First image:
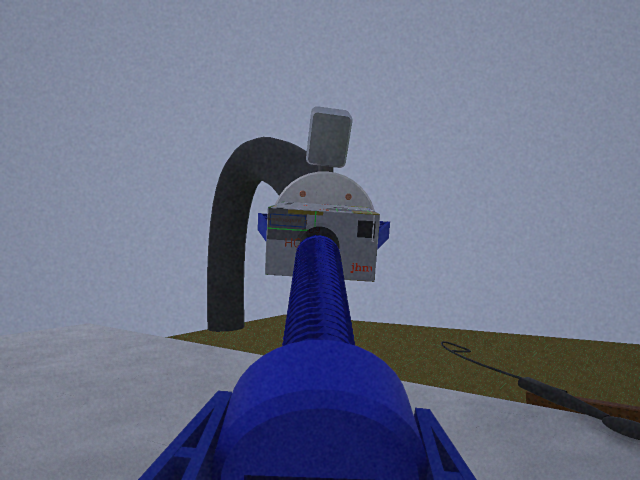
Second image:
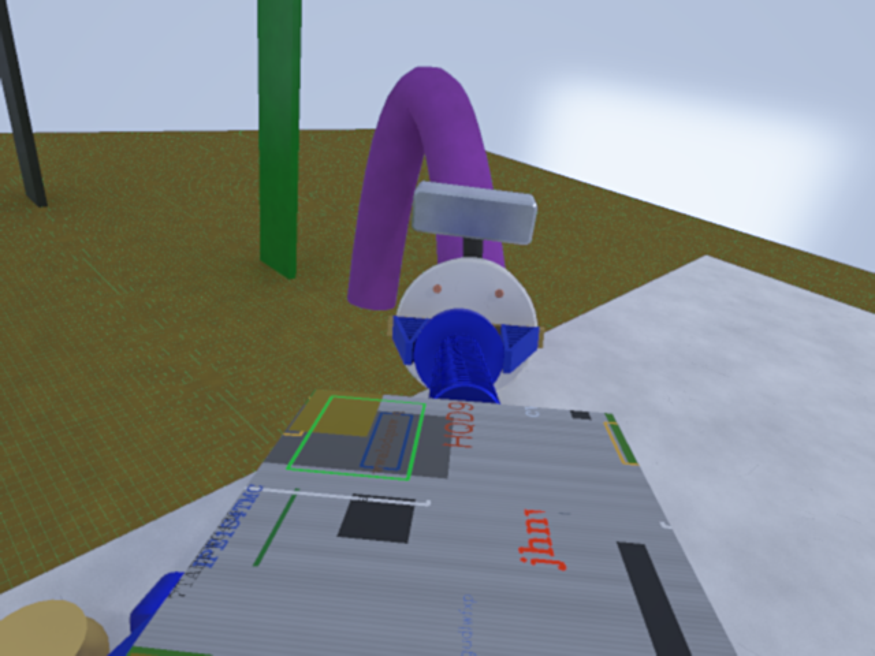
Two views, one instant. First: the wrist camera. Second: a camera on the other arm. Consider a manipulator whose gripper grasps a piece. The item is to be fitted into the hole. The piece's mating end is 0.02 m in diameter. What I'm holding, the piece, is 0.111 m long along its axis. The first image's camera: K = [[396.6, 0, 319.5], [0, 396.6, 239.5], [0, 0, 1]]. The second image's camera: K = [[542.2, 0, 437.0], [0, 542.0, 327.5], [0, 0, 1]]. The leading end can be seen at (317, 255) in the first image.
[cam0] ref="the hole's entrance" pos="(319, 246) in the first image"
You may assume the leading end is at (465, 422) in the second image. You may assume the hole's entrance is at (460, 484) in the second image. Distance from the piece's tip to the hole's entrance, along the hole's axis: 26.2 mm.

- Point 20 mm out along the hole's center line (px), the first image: (318, 253)
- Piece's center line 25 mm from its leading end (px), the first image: (318, 279)
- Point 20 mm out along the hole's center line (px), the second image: (463, 435)
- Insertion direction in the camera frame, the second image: [-0.07, 0.30, -0.95]
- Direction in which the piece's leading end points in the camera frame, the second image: [-0.02, 0.12, -0.99]
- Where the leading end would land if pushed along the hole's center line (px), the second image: (461, 484)
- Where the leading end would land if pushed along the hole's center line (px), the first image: (319, 246)

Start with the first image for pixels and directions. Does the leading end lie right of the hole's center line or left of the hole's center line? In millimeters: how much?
0.1 mm left

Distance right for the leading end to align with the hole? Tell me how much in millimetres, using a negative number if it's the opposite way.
0.1

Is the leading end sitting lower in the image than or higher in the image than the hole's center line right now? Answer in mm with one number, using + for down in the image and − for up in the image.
-0.1

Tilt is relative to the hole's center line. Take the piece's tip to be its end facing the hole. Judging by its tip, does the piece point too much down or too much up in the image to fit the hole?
up

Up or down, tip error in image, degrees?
Up 11°
